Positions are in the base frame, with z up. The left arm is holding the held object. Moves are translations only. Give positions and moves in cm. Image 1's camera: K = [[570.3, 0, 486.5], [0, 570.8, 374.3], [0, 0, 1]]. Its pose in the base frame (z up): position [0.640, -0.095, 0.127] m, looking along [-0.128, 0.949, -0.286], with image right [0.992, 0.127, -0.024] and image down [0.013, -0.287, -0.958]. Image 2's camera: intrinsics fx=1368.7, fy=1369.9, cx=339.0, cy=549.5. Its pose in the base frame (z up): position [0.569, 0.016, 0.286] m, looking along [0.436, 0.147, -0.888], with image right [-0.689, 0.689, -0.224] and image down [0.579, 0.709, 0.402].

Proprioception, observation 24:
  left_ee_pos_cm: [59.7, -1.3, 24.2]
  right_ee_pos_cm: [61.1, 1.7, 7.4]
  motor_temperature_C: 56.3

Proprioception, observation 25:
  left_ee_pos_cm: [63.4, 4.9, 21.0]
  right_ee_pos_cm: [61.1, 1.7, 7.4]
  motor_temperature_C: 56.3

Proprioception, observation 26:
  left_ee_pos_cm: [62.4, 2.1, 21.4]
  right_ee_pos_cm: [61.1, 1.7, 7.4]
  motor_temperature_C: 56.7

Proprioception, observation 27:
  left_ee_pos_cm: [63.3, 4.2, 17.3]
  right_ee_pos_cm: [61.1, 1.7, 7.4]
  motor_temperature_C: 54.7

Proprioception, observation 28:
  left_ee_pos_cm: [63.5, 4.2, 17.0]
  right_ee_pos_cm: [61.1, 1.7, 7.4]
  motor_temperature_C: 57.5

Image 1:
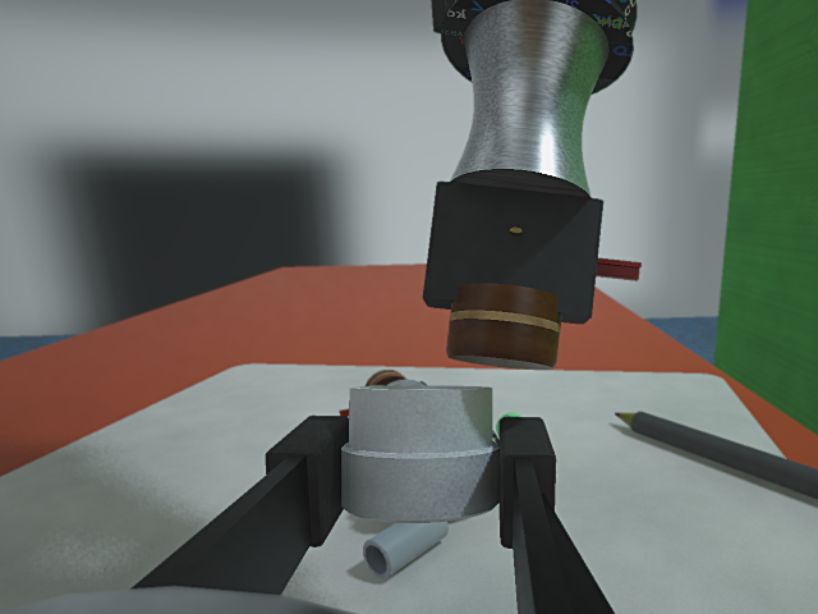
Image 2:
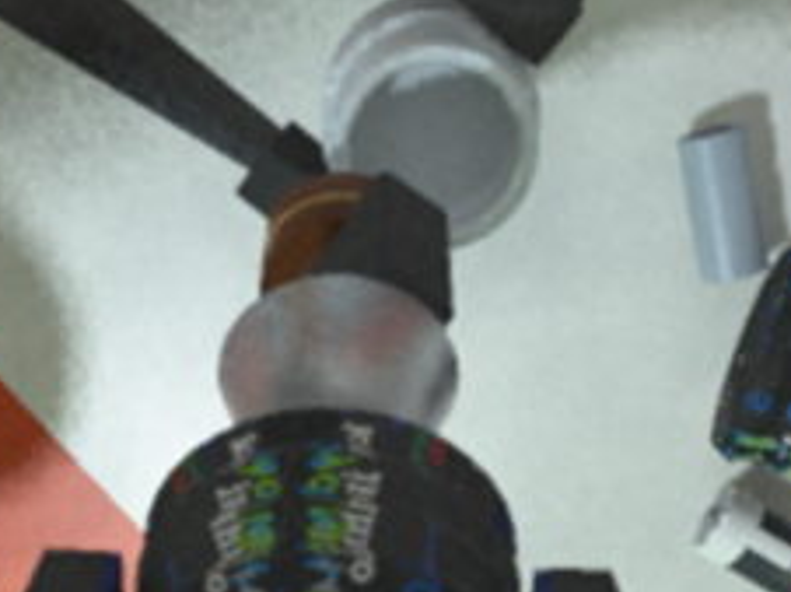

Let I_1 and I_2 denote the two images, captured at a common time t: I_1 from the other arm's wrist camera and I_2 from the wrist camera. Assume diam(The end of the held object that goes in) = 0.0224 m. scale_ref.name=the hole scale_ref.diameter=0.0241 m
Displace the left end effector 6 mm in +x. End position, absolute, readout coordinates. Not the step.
[64.1, 4.2, 17.0]
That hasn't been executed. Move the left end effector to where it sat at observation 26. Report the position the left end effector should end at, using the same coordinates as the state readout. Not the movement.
[62.4, 2.1, 21.4]
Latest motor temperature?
57.5 C
